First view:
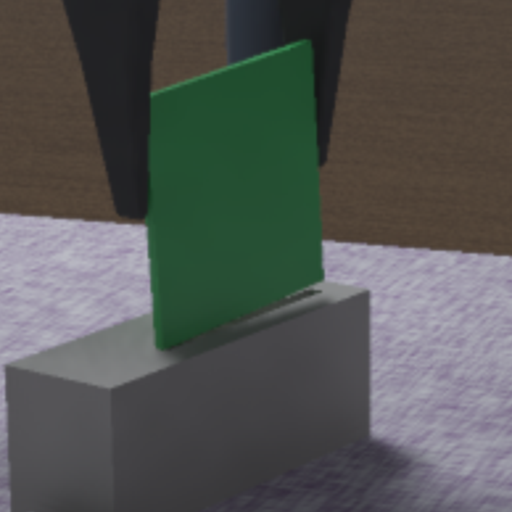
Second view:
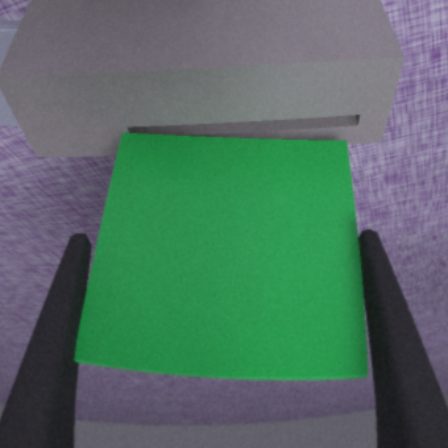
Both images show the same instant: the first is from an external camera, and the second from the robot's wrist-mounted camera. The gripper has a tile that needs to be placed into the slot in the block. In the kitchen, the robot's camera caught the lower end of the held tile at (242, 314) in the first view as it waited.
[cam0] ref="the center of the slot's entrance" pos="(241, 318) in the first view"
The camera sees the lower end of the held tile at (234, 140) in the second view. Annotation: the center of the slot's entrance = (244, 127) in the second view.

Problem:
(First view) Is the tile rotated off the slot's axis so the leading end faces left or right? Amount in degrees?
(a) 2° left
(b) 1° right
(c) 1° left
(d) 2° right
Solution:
d

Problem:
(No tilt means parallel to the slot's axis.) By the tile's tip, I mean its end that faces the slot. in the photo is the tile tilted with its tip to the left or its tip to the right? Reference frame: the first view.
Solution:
right

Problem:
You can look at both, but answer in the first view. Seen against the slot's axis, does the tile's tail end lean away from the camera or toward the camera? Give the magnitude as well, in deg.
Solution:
Toward, 3°

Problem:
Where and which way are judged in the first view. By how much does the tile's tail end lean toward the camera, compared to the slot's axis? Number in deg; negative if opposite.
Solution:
3

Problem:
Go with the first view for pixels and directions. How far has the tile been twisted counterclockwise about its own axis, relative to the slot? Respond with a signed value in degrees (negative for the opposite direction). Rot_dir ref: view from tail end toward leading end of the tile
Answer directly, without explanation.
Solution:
-3

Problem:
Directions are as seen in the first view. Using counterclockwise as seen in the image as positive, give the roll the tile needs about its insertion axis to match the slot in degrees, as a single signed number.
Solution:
3

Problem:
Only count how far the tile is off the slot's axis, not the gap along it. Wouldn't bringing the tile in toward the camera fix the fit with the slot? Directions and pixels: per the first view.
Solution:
No

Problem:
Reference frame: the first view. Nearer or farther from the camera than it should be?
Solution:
nearer
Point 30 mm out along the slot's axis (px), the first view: (238, 184)
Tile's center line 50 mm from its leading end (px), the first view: (227, 91)
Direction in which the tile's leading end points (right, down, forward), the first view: [0.08, 0.94, 0.34]
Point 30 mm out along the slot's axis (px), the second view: (249, 243)
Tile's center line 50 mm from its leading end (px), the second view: (221, 352)
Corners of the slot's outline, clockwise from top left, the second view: (127, 127), (360, 114), (358, 125), (130, 137)
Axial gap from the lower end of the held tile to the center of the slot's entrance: 1.9 mm
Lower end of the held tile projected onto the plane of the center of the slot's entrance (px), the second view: (233, 133)
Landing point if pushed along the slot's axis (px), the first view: (242, 322)

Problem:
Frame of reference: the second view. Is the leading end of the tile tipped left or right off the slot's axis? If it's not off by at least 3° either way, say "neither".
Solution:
Right

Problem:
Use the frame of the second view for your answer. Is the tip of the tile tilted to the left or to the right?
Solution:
The tip is tilted to the right.

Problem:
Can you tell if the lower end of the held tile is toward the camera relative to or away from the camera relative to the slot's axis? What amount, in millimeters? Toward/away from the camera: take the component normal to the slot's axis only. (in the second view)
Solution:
Away, 2.2 mm
